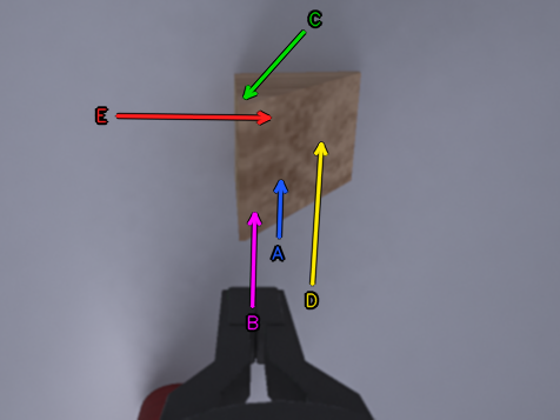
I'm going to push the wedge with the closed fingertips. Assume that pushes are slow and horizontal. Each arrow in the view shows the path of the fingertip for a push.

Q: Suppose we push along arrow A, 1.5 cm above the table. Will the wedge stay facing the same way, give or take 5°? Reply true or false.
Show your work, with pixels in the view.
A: The push goes from [279, 236] to [280, 182].
In the view, it goes mostly up.
The center of mass is at [281, 141].
The push's line passes through the center of mass.
Pushing up, through the center of mass, slides it with almost no turn.
Answer: true
